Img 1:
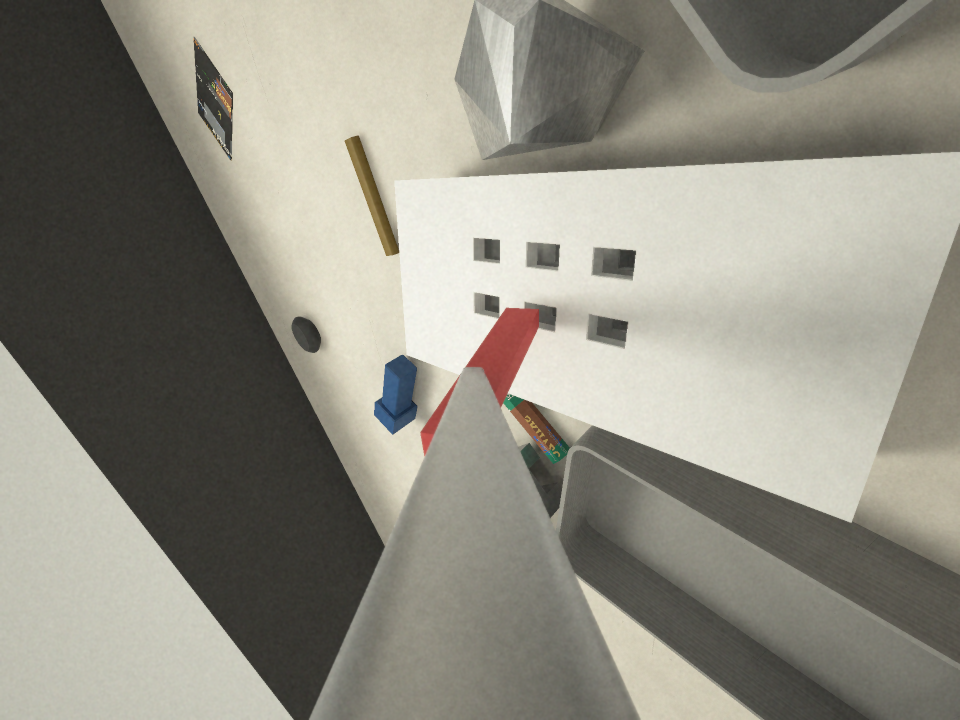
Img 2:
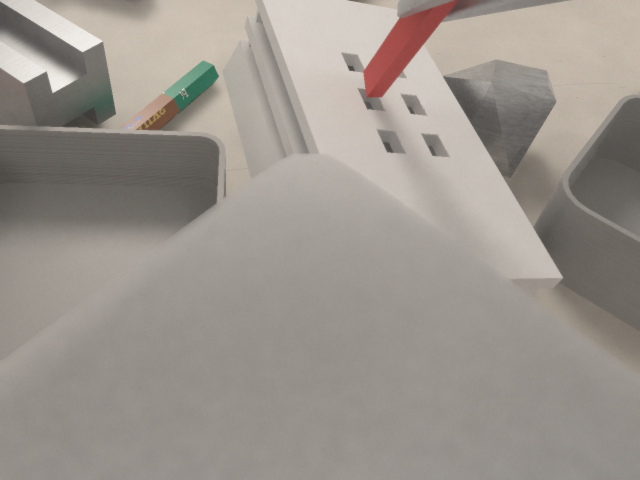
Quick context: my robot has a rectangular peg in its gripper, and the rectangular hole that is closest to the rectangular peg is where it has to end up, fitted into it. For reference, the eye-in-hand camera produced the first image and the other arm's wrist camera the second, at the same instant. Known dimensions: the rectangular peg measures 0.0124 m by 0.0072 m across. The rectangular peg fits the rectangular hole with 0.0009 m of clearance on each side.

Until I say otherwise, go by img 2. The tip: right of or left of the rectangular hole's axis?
left
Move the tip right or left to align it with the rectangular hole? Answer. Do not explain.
right
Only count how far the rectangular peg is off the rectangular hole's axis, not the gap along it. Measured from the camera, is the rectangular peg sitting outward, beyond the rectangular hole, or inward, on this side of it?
Outward
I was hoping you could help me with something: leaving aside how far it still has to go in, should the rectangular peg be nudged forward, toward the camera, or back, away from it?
forward
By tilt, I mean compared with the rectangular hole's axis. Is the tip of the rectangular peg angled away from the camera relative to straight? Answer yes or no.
yes
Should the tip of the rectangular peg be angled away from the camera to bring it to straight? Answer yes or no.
no
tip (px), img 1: (522, 317)
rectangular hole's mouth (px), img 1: (539, 316)
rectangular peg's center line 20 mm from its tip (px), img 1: (509, 340)
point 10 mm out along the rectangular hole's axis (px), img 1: (522, 322)
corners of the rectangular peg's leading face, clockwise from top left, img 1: (506, 307), (538, 309), (538, 327), (506, 325)
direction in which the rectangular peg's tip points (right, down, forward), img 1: [0.30, -0.47, 0.83]
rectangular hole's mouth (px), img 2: (371, 99)
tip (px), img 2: (372, 84)
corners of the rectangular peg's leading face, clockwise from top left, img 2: (363, 71), (378, 72), (381, 97), (366, 97)
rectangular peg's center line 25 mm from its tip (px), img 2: (393, 56)
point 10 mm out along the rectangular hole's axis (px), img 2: (380, 81)
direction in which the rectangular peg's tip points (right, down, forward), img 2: [-0.26, 0.24, 0.93]
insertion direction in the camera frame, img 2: [-0.32, 0.64, 0.70]
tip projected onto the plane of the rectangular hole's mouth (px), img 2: (368, 93)
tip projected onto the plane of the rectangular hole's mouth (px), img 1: (530, 314)
